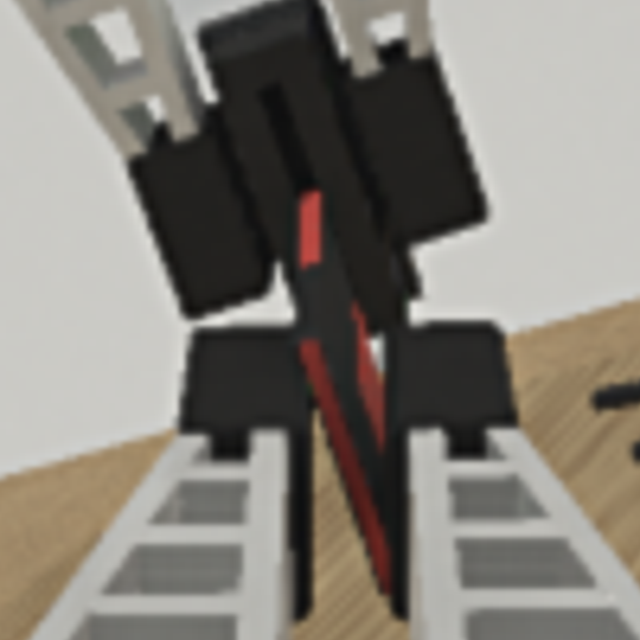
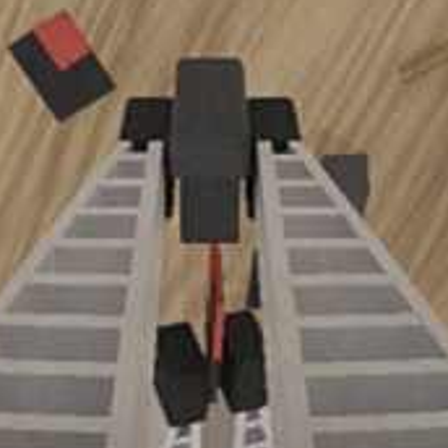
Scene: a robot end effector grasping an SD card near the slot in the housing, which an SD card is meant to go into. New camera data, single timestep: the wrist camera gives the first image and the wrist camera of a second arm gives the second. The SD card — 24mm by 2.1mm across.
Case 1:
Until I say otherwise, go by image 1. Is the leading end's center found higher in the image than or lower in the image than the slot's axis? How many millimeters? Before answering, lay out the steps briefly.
Leading end at [347, 310], slot at [309, 197]
Gap along the axis ≈ 21.0 mm
Pushed straight in, it lands at [346, 255]
Its miss has a component of 57.9 px toward the bottom of the picture
Scale that way ≈ 9.57 px/mm
Offset = 57.9 / 9.57 = 6.1 mm
Final answer: Lower, 6.1 mm
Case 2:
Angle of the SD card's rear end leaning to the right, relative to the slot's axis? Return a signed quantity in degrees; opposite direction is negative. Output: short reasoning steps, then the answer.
Leading end at [347, 310]
30 mm back along its center line: [349, 459]
If it were straight, that would be at [348, 411]
The difference has a component of 1.3 px to the right
At about 12.5 px/mm, that's 1.3 / 12.5 = 0.1 mm
Its rear end leans asin(0.1 / 30) = 0° that way
Final answer: 0
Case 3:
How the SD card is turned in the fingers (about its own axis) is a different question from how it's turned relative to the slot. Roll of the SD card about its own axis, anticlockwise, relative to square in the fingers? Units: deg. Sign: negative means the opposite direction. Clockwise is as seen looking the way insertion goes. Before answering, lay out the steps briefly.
Across its leading end, its midline runs from [336, 313] to [358, 307]
Square in the fingers, that would run from [335, 310] to [358, 310]
So it's rolled about 16° anticlockwise
Final answer: 16
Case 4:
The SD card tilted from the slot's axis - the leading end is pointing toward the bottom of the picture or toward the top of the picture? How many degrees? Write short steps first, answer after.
Leading end at [347, 310]
30 mm back along its center line: [349, 459]
If it were straight, that would be at [348, 411]
The difference has a component of 50.1 px toward the bottom of the picture
At about 11.84 px/mm, that's 50.1 / 11.84 = 4.2 mm
Its rear end leans asin(4.2 / 30) = 8° that way, so its leading end points toward the top of the picture
Final answer: Up, 8 degrees
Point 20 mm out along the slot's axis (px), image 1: [306, 244]
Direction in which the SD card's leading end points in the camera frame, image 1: [0.00, -0.43, 0.90]
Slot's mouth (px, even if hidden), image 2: [209, 200]
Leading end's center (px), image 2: [217, 267]
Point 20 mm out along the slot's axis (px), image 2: [209, 282]
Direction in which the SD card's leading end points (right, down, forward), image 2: [0.05, -0.83, -0.55]
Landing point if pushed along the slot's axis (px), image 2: [217, 183]
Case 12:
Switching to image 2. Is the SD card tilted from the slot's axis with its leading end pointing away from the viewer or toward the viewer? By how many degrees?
Toward, 8 degrees
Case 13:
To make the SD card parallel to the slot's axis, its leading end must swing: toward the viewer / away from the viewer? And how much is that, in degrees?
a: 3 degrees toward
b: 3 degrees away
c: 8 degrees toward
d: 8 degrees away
d
